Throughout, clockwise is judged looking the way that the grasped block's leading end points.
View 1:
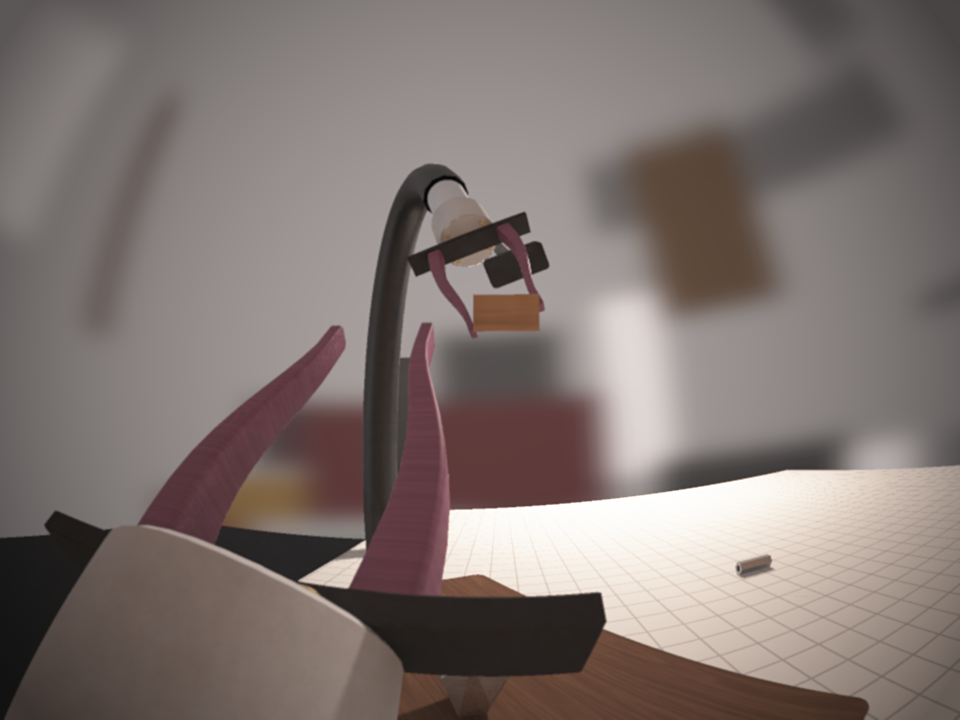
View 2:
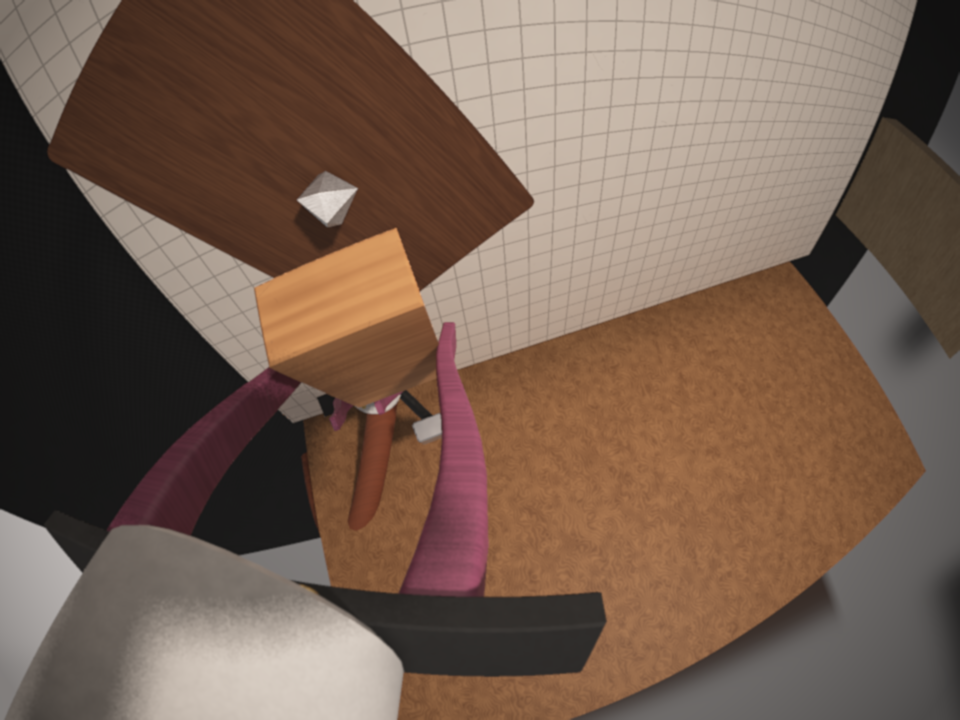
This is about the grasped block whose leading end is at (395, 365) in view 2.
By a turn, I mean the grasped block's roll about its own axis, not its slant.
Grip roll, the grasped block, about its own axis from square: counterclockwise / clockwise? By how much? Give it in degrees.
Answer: 21° counterclockwise

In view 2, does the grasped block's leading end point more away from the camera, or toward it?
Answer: away
